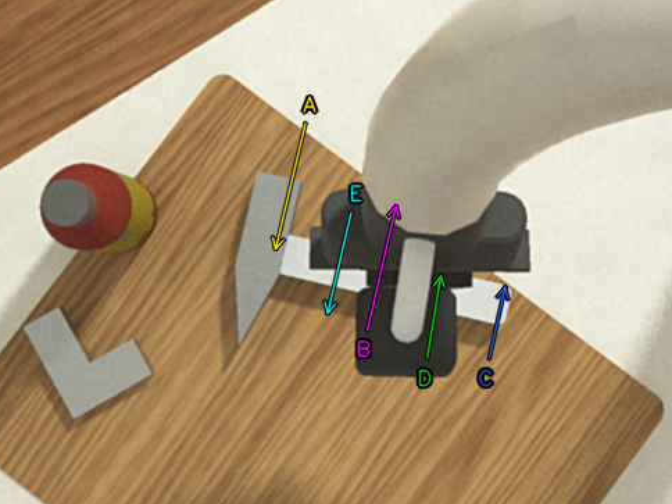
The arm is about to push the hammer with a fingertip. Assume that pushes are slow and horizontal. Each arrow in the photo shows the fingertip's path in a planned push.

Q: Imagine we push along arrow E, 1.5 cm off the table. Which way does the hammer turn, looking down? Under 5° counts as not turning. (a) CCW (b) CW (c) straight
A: b
